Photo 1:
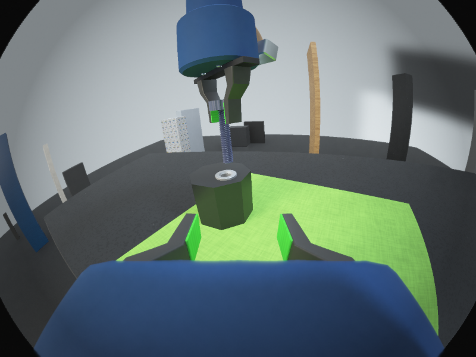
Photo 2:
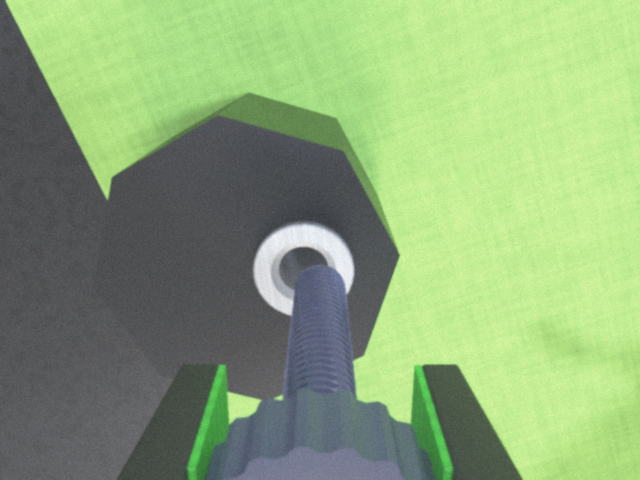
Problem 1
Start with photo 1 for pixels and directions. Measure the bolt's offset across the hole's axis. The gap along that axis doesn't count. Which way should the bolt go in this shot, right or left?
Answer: It should go left.
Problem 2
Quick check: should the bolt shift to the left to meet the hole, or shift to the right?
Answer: It should shift to the left.
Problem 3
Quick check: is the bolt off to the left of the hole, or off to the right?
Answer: It's off to the right.
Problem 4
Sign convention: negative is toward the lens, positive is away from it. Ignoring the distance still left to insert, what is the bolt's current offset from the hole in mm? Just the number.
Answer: -2.1
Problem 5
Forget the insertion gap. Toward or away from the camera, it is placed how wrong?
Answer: Too much toward the camera
